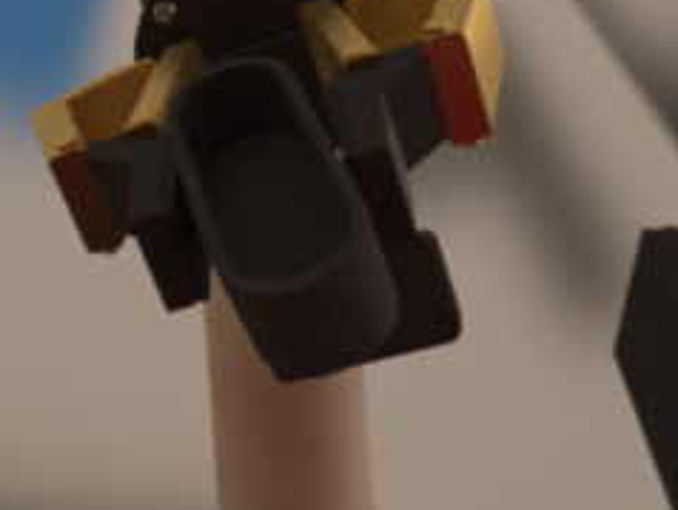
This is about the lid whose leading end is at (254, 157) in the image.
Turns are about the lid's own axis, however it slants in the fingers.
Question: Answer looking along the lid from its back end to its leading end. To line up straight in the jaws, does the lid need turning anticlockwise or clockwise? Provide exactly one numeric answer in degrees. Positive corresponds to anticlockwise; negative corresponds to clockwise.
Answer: 10

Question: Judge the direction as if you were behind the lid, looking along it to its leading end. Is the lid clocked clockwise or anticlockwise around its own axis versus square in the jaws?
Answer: clockwise

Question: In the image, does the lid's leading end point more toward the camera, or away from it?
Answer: toward
